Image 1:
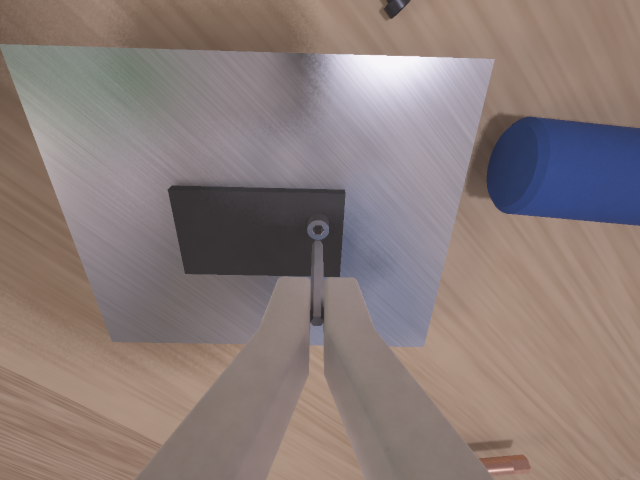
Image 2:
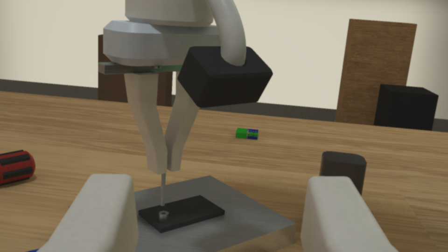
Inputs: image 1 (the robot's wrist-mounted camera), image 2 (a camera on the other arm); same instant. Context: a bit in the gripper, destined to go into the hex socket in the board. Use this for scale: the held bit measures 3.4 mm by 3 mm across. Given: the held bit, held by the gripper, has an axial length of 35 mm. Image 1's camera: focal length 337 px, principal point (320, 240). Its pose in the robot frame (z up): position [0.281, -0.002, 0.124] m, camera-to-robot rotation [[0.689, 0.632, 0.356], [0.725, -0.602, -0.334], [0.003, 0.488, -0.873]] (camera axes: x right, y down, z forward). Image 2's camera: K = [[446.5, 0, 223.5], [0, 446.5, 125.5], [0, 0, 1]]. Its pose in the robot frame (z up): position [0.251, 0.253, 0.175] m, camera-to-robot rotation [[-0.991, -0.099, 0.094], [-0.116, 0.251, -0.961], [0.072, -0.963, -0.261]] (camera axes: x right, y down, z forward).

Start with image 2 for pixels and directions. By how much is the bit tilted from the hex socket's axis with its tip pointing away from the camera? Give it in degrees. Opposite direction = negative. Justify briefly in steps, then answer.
If it were straight, the bit would be seen about 64° from end-on
It's seen about 64° from end-on
Its rear end leans 64 - 64 = 0°
Answer: 0
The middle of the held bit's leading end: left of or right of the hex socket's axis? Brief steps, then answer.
Tip at (162, 205), hex socket at (163, 213)
Gap along the axis ≈ 5.0 mm
Pushed straight in, it lands at (162, 211)
Its miss has a component of 1.6 px left
Scale that way ≈ 1.38 px/mm
Offset = 1.6 / 1.38 = 1.2 mm
Answer: left
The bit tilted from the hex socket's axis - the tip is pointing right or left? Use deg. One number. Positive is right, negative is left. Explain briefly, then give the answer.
Tip at (162, 205)
20 mm back along its center line: (163, 179)
If it were straight, that would be at (163, 179)
The difference has a component of 0.0 px left
At about 1.41 px/mm, that's 0.0 / 1.41 = 0.0 mm
Its rear end leans asin(0.0 / 20) = 0° that way
Answer: 0
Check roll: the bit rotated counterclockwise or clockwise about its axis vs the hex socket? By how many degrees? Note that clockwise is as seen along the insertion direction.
counterclockwise, 1°
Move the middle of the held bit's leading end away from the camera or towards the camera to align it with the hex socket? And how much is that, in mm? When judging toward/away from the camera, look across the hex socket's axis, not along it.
towards, 2.2 mm
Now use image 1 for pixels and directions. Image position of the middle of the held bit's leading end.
(317, 244)
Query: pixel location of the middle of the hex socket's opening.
(318, 230)
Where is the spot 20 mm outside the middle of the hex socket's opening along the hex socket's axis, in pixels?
(318, 263)
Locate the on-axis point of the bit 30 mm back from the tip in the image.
(317, 307)
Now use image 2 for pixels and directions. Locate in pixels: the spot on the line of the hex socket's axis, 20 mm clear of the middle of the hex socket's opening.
(164, 187)
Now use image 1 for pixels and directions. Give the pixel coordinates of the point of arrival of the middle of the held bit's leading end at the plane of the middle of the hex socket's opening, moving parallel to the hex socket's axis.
(317, 236)
